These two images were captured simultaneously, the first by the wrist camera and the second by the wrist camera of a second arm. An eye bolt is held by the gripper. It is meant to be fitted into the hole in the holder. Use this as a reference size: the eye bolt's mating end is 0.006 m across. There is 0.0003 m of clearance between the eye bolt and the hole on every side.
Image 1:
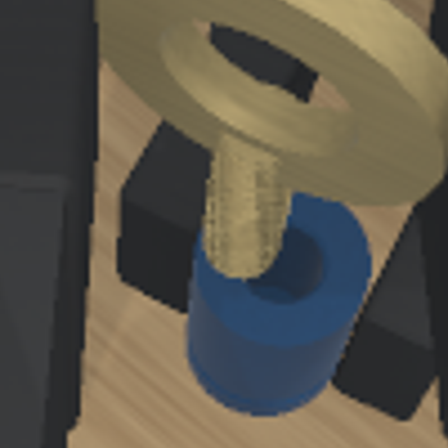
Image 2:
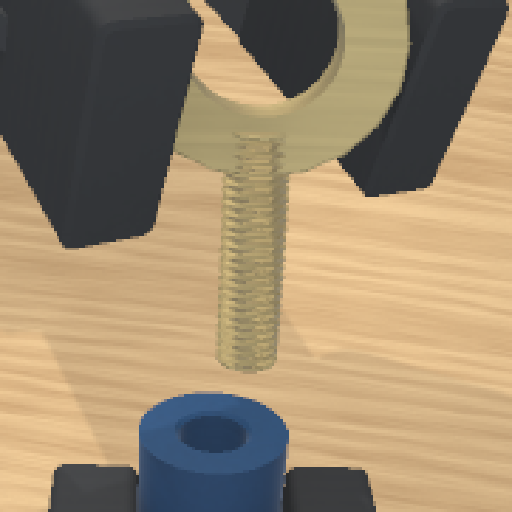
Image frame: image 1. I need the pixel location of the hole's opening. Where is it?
[283, 261]
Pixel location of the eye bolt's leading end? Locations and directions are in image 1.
[241, 243]
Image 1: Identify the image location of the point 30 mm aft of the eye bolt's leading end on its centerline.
[270, 74]
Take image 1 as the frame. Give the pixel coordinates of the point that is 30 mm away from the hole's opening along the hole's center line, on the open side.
[320, 106]
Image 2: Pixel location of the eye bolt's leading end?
[246, 358]
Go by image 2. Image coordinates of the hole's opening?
[213, 430]
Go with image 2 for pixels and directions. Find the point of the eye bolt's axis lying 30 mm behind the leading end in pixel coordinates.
[260, 45]
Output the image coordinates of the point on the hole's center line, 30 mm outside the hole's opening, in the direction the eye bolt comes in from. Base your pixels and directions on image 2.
[225, 127]
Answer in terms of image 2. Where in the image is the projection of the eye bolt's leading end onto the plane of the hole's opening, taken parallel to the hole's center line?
[242, 417]
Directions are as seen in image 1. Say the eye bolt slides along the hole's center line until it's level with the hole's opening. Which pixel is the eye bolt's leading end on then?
[236, 271]
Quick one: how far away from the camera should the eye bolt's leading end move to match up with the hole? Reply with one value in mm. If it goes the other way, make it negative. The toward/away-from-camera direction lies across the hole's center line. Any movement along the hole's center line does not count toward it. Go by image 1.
2
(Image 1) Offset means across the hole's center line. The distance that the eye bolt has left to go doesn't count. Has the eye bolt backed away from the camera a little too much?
No
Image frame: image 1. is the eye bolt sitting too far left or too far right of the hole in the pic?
too far left
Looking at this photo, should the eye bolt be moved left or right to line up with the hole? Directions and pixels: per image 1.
It should be moved right.
